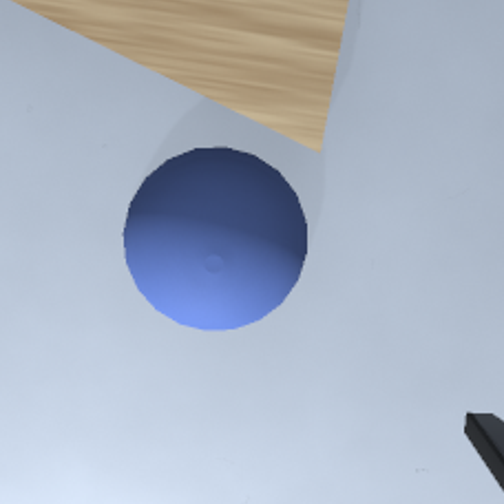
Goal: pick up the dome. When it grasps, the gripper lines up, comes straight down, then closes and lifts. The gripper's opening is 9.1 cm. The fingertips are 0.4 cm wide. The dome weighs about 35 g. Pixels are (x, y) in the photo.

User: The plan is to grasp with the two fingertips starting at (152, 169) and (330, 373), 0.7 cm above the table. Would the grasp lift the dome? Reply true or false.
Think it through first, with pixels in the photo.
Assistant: Way in: clear.
The fingers overlap it by 2.3 cm from their tips.
Width at the pads: 5.8 cm
Once gripped, the pads press on it about 15° from head-on.
Weight: about 35 g
Center of mass: (215, 247), 0.1 cm horizontally from the middle of where it's gripped
The pads can hold that.
Answer: true
